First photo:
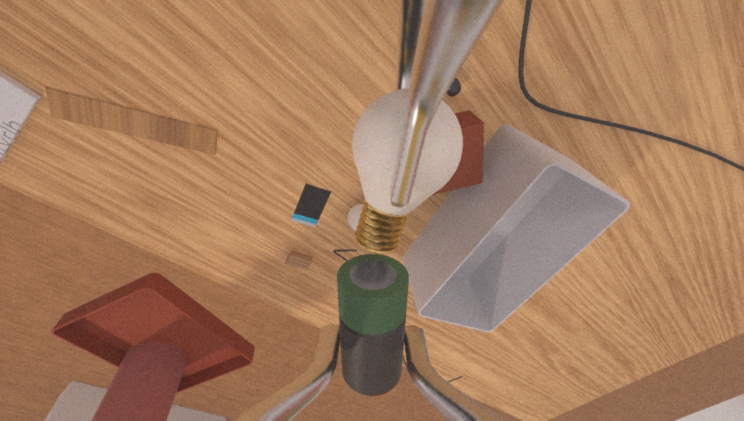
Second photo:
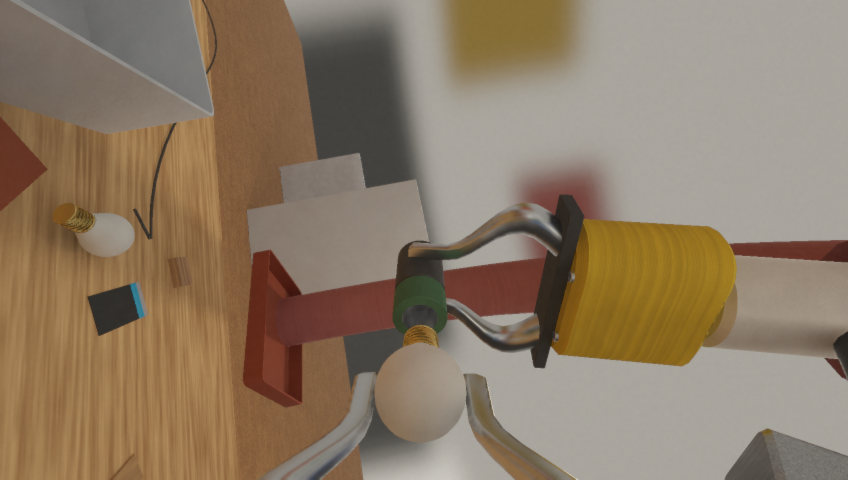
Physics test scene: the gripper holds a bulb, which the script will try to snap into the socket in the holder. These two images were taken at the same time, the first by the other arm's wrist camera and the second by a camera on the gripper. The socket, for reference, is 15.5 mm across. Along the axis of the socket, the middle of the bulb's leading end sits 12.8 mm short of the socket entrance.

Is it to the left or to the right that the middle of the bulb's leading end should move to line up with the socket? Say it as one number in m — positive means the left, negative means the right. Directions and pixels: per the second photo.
0.000
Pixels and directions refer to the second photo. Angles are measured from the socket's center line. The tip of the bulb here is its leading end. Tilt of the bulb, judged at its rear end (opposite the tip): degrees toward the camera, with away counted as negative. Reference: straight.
15°
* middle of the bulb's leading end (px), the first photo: (375, 242)
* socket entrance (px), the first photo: (372, 274)
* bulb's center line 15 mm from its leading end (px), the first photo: (389, 199)
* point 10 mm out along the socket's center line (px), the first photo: (373, 248)
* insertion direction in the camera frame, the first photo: [0.00, 0.88, 0.47]
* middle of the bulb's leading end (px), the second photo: (420, 339)
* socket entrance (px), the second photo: (419, 318)
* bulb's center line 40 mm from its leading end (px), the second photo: (420, 410)
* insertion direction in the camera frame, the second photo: [0.00, -0.51, 0.86]
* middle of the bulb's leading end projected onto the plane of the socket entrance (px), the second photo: (420, 317)
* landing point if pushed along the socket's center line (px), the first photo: (374, 274)
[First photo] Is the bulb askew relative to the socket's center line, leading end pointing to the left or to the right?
left
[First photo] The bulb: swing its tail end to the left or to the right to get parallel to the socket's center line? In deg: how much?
left, 15°
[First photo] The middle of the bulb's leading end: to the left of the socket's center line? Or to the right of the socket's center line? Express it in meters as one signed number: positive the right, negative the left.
0.001
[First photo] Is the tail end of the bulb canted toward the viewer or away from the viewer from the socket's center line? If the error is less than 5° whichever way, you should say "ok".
ok
